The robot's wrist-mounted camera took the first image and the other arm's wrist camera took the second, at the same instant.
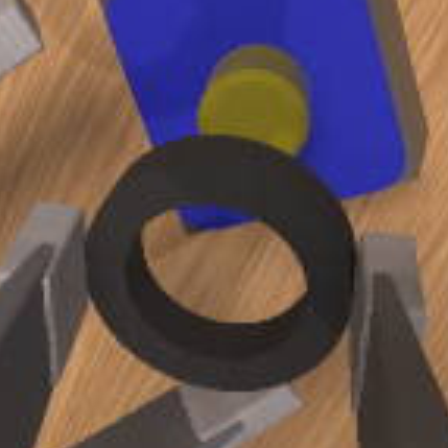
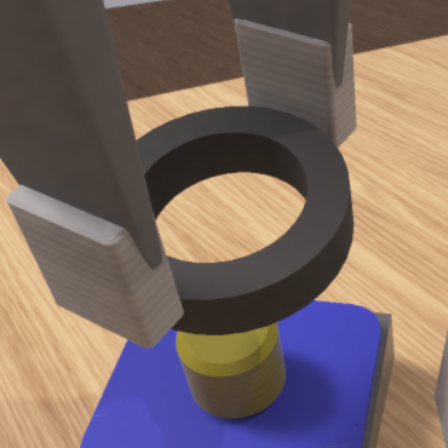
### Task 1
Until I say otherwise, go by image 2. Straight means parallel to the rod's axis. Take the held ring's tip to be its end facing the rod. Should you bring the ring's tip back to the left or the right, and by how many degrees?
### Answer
The left, 3°
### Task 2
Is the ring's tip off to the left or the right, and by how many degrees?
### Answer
The right, 3°
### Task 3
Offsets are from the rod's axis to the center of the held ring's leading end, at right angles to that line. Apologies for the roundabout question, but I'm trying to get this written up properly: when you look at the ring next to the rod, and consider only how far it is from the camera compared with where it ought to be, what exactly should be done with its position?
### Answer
Move it farther from the camera
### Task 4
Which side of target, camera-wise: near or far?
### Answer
Near.
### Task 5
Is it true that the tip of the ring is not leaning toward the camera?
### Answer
Yes
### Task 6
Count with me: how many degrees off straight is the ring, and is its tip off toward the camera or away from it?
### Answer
6 degrees, away from the camera.
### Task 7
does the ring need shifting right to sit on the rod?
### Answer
no
